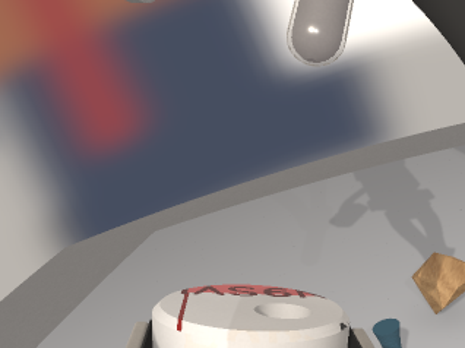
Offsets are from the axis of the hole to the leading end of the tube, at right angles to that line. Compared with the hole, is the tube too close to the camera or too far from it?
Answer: Too close
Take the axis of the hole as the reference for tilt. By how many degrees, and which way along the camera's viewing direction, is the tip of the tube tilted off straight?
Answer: 17° toward the camera
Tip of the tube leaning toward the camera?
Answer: Yes
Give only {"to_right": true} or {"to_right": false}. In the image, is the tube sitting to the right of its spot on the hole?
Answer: {"to_right": true}
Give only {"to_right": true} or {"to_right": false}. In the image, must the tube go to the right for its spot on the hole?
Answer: {"to_right": false}
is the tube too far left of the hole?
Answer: no
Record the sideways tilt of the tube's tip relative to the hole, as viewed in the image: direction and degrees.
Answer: Left, 9°
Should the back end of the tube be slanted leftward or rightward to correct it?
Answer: It should be slanted leftward.
